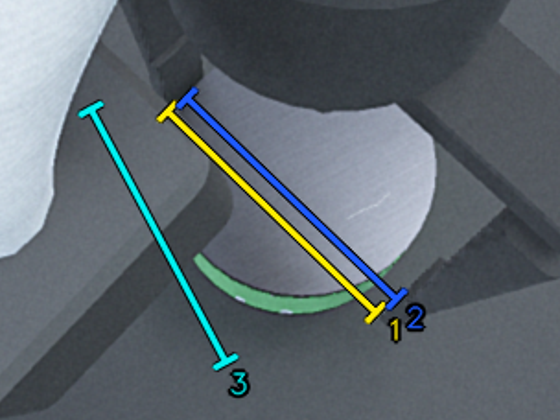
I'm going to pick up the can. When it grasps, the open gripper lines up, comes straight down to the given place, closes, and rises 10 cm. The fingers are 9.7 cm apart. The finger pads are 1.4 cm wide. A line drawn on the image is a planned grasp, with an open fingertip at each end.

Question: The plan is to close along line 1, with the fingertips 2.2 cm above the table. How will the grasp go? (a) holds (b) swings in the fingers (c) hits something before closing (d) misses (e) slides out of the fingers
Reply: a
